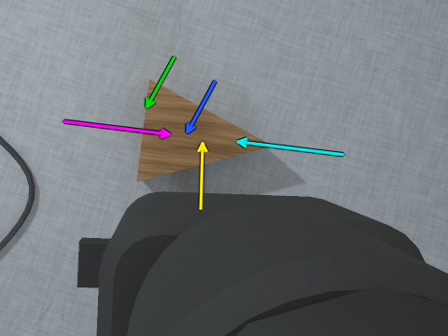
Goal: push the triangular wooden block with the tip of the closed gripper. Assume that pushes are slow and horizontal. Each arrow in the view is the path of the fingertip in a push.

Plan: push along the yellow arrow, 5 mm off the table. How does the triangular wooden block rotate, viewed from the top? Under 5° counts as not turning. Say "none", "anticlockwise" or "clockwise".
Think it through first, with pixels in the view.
The push goes from [200, 208] to [202, 143].
In the view, it goes mostly up.
The center of mass is at [185, 135].
The push's line passes right of the center of mass.
Pushing up, right of the center of mass, turns it counterclockwise.
Answer: anticlockwise
